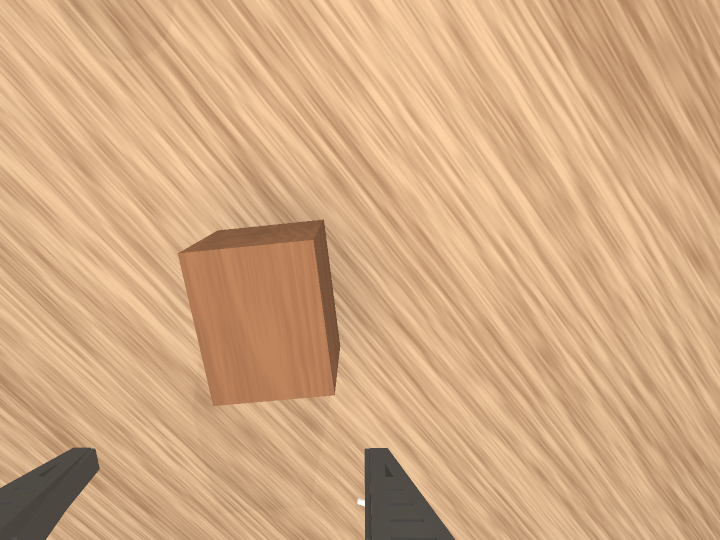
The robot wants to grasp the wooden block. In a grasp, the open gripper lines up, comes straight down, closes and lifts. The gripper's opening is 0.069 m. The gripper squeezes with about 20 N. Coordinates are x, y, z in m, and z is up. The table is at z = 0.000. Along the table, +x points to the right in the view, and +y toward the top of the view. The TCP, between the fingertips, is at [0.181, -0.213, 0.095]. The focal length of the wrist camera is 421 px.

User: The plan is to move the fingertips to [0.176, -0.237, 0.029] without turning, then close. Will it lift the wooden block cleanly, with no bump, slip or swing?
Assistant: No
